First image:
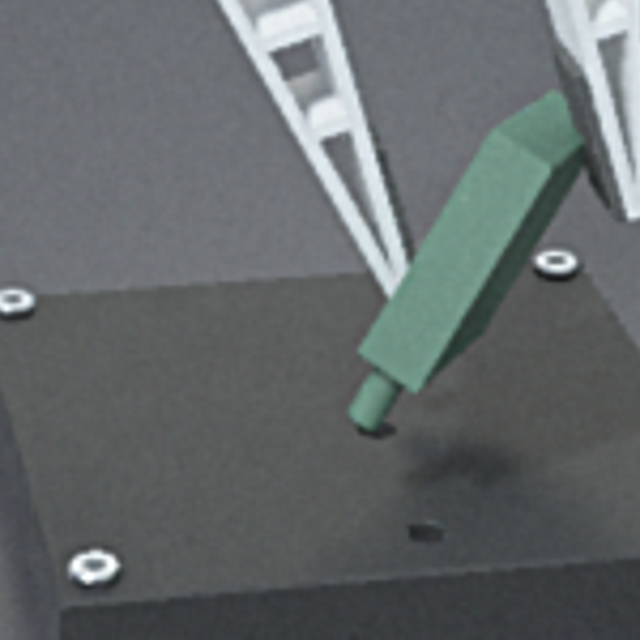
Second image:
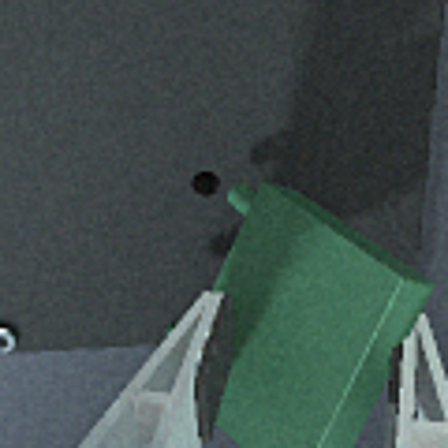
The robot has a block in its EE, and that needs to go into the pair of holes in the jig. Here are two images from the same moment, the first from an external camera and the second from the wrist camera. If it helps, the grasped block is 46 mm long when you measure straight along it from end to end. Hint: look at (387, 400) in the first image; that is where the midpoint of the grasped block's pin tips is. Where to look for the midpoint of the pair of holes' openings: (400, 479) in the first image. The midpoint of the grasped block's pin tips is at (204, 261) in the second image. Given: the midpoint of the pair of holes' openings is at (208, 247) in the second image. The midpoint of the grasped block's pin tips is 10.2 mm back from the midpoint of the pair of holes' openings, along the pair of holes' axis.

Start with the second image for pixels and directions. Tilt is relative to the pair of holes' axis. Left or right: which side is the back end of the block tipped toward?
Right

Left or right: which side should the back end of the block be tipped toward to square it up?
Left

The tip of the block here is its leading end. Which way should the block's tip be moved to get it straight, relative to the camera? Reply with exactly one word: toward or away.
away

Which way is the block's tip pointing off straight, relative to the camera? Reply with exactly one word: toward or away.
toward

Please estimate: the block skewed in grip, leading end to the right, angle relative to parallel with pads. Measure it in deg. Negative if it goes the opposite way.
-47

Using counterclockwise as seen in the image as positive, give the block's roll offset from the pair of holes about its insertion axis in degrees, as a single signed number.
-31

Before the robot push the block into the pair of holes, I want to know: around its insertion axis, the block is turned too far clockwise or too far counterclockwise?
Too far clockwise

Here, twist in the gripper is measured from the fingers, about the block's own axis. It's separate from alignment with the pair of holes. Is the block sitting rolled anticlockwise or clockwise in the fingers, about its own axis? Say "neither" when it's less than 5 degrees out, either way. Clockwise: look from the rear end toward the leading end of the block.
clockwise

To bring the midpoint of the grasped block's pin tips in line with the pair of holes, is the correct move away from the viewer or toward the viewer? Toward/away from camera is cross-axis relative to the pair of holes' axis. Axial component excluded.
away

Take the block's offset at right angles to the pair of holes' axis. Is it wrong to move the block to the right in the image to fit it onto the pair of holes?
No

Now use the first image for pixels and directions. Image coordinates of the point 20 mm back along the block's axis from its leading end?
(459, 282)

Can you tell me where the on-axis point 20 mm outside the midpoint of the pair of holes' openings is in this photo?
(403, 347)

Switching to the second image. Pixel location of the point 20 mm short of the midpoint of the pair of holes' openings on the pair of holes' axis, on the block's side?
(216, 307)

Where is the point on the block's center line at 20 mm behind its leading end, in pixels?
(266, 314)

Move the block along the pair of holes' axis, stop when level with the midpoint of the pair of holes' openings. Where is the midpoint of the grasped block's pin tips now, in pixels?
(201, 232)

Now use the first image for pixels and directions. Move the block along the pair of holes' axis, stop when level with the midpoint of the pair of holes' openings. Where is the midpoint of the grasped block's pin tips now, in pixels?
(385, 467)

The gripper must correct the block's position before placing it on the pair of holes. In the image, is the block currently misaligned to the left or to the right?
To the left

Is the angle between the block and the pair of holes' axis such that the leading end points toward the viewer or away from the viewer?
toward
